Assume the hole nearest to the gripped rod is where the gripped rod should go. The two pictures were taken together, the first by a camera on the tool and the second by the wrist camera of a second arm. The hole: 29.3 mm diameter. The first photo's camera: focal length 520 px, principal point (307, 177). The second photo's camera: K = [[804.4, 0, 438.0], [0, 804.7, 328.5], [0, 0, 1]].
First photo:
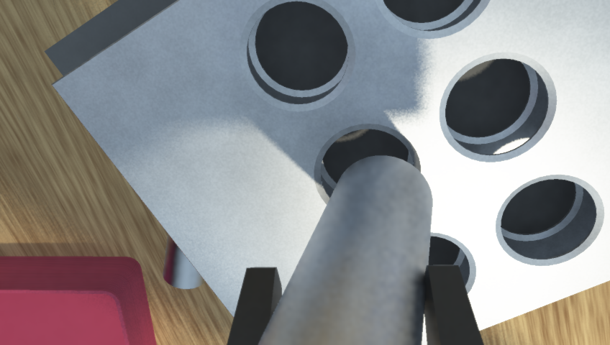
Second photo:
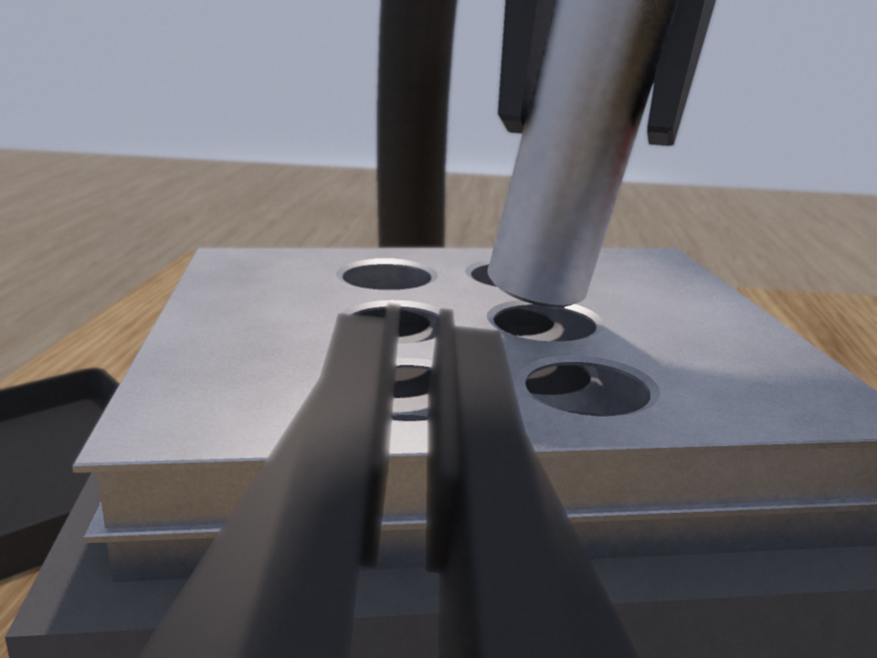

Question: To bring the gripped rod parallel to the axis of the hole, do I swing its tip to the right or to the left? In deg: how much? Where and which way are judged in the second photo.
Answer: right, 10 deg
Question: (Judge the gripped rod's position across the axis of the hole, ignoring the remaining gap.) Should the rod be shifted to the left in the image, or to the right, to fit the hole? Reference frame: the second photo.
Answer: It should be shifted to the right.
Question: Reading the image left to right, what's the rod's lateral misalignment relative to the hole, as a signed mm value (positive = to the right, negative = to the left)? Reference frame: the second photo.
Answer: -3.5 mm
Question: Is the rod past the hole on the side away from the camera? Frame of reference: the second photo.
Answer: Yes
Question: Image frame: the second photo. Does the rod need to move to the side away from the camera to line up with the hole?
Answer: No
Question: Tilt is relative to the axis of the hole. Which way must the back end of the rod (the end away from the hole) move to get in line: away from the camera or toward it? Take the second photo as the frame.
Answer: Away from the camera
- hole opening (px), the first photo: (367, 174)
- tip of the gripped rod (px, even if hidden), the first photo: (383, 198)
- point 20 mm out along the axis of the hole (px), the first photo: (370, 203)
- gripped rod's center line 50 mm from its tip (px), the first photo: (356, 297)
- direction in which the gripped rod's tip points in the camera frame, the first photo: [0.25, -0.39, 0.89]
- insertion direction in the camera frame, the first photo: [0.06, -0.41, 0.91]
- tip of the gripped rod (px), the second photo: (535, 287)
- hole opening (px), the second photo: (545, 318)
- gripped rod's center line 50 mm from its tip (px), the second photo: (584, 114)
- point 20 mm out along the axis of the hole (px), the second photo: (550, 251)
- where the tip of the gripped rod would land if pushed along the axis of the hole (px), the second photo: (533, 311)
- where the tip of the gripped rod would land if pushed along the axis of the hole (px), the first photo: (382, 187)
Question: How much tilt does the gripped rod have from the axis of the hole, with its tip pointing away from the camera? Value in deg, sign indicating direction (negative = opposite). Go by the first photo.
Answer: 2
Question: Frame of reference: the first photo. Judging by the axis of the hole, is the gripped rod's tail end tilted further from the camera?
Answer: no
